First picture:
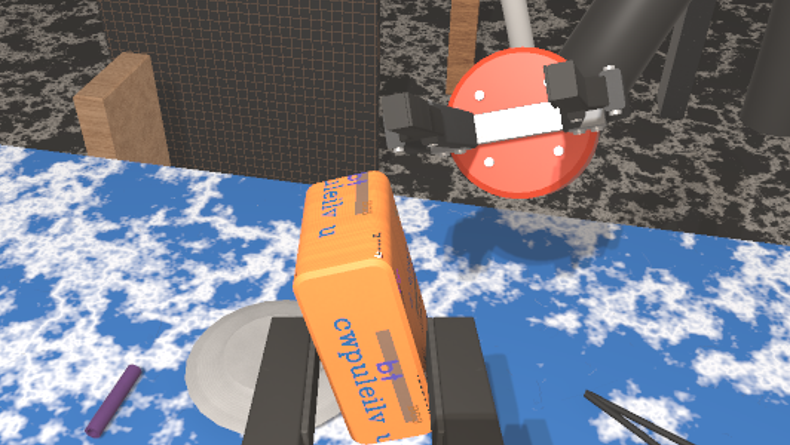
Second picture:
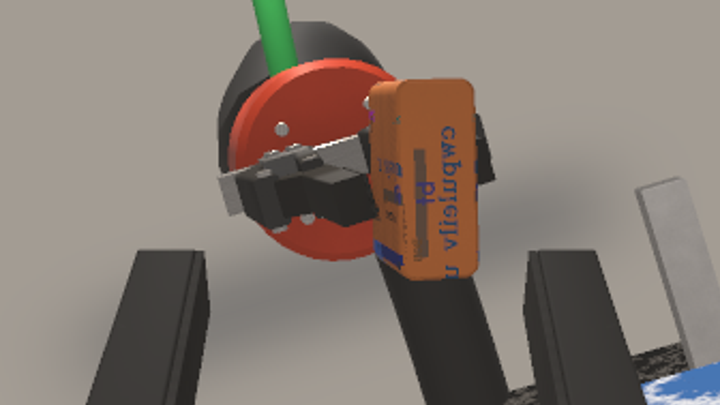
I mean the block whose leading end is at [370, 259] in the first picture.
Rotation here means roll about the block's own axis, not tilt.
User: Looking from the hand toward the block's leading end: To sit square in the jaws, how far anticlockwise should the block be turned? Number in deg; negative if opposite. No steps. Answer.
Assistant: -15

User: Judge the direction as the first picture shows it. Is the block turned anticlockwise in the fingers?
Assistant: yes

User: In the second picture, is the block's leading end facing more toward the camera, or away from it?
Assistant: toward

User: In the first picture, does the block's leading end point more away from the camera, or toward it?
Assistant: away
